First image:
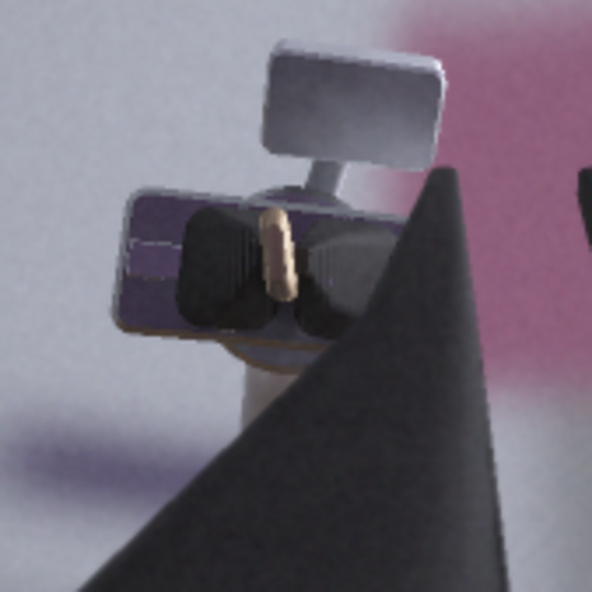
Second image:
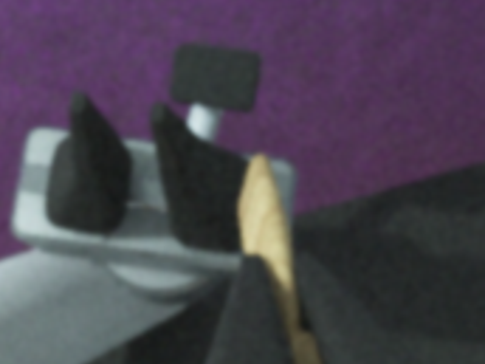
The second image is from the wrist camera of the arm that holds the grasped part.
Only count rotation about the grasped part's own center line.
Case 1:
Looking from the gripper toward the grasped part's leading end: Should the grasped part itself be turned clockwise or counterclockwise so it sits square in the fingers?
counterclockwise
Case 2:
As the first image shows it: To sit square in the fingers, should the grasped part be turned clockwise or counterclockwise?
clockwise
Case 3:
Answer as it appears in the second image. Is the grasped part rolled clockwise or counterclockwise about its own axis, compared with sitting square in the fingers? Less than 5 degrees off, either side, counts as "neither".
clockwise
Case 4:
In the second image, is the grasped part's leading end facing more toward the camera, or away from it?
away
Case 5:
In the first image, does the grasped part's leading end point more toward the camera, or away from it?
toward
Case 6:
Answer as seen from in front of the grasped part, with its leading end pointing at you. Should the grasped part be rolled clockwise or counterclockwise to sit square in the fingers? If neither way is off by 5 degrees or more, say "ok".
clockwise
